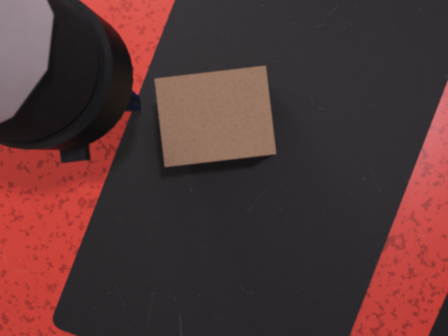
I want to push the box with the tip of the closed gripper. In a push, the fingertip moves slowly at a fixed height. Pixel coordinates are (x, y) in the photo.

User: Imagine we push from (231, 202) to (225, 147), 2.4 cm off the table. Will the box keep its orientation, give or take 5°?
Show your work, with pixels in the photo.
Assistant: In the photo, it goes mostly up.
The center of mass is at (222, 120).
The push's line passes through the center of mass.
Pushing up, through the center of mass, slides it with almost no turn.
Answer: Yes
